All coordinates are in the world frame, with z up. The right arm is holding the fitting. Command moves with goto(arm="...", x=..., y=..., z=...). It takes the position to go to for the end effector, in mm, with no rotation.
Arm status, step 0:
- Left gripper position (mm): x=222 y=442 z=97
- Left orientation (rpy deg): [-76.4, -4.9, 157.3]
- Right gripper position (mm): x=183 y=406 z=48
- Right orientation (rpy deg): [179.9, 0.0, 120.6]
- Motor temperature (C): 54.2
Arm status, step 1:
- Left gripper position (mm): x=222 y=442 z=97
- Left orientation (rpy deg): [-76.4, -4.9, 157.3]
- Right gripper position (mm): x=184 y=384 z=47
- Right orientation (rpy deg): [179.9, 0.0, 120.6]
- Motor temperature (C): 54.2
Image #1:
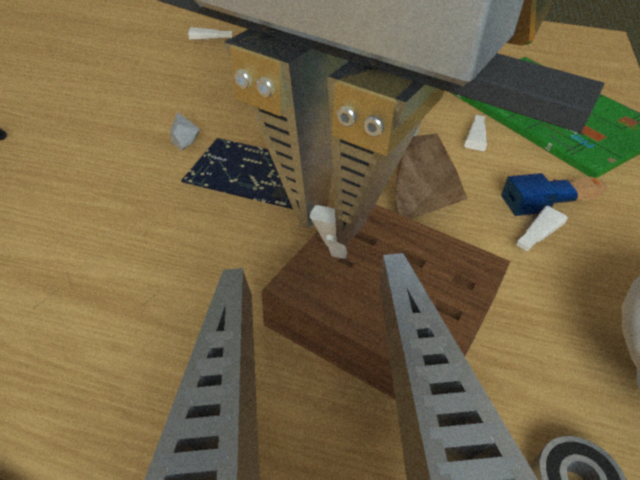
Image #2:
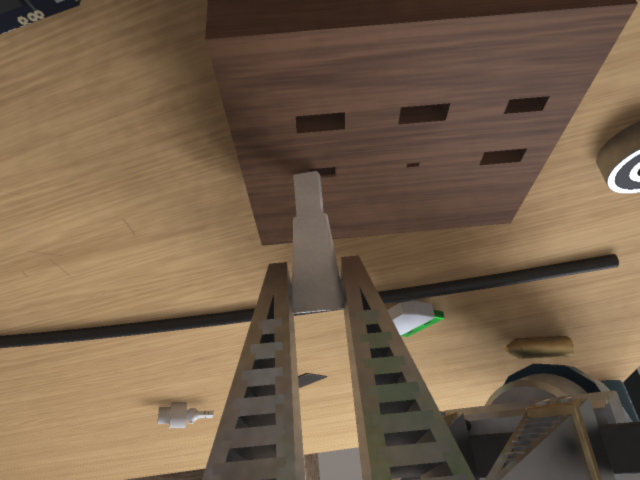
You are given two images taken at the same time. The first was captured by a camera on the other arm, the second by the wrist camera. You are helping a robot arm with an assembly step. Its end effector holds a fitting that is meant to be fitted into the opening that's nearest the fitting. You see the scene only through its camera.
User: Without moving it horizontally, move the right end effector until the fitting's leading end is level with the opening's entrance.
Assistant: goto(arm="right", x=184, y=384, z=46)
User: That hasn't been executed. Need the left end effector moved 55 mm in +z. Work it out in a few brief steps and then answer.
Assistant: Now at x=222 y=442 z=97
Move by x=0 y=0 z=55
x: 222 + 0 = 222
y: 442 + 0 = 442
z: 97 + 55 = 152
=> goto(arm="left", x=222, y=442, z=152)
